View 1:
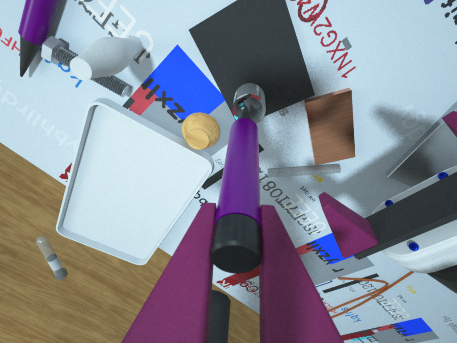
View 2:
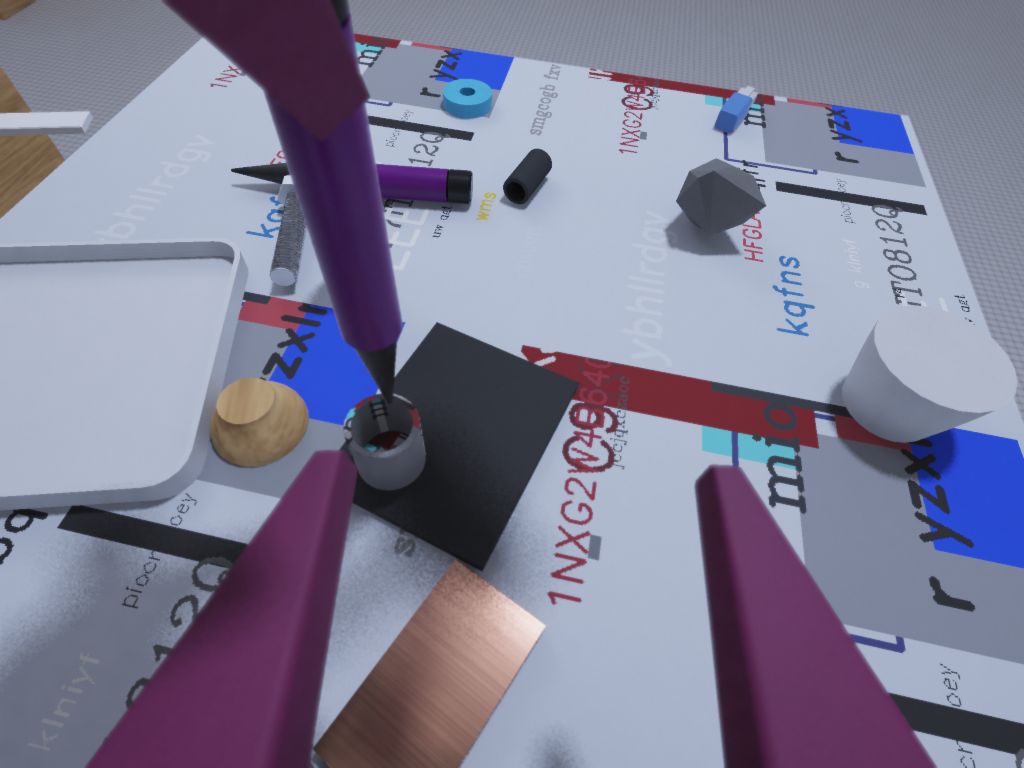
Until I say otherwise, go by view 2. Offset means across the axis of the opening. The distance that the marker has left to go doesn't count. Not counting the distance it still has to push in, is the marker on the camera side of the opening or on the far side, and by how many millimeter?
On the far side, 4.0 mm.
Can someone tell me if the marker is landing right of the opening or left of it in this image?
It's landing right of it.
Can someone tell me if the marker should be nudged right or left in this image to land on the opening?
It should be nudged left.
